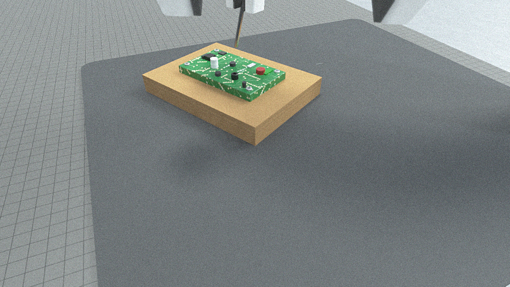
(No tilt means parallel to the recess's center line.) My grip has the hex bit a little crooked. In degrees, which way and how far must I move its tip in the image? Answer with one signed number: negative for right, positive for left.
-10°
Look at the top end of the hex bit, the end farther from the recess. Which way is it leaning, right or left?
Right
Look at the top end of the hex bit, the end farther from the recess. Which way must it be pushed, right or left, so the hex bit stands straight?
Left
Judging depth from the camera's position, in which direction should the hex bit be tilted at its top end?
Away from the camera's position
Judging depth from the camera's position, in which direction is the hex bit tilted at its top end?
Toward the camera's position
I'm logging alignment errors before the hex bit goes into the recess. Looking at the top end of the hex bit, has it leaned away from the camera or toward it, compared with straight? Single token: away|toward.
toward
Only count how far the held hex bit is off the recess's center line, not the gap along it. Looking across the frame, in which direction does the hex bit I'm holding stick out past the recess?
To the right.
